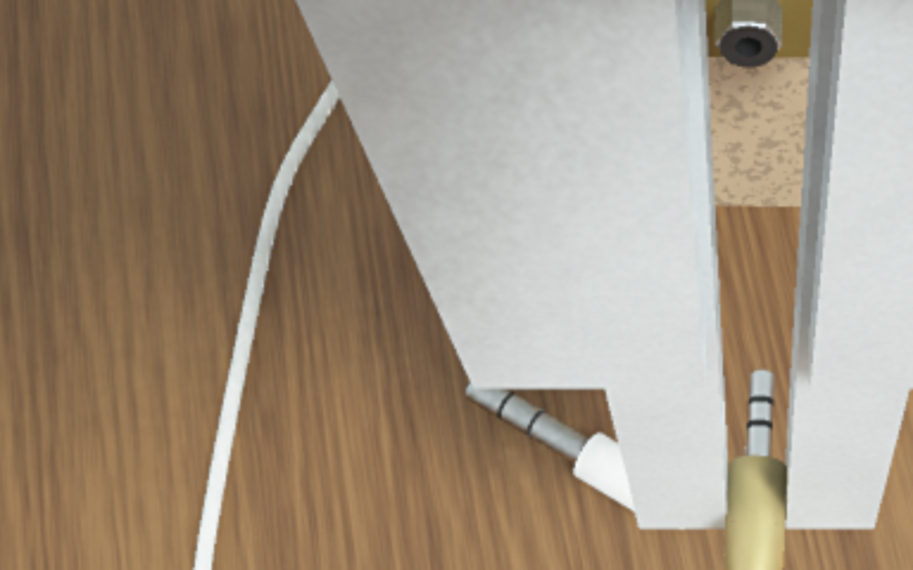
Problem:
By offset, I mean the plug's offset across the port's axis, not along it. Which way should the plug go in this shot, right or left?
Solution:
It should go left.

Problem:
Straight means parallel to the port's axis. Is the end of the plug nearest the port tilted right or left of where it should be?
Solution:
right
